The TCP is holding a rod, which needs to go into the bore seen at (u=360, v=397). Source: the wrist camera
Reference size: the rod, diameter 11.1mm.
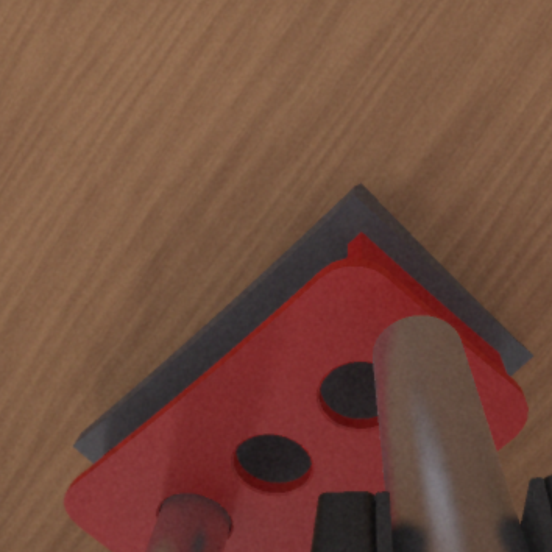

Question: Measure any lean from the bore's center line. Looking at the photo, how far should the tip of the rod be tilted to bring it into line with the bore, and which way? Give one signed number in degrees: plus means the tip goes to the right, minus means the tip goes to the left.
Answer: 2°
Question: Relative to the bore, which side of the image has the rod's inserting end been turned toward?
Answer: Left
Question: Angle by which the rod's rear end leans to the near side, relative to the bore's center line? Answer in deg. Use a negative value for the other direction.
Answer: -3
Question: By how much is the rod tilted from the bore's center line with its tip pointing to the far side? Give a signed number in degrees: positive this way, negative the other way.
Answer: -3
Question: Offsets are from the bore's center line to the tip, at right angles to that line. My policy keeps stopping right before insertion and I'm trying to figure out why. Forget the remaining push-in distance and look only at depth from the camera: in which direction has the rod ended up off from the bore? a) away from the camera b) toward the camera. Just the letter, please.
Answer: b
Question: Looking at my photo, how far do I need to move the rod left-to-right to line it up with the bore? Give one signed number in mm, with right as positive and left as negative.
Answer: -8 mm
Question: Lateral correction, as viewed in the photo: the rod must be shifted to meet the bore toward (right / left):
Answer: Left
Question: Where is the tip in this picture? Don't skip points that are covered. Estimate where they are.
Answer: [416, 349]
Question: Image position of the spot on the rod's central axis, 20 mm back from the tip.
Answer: [436, 445]
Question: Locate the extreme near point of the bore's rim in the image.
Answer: [357, 363]
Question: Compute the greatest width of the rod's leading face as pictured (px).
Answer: 71
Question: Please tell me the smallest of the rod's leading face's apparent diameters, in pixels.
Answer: 58
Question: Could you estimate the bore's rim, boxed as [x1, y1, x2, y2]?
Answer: [319, 363, 402, 429]
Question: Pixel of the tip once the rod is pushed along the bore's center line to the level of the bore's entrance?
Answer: [412, 322]
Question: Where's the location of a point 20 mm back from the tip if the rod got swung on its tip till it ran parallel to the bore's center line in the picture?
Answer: [430, 439]
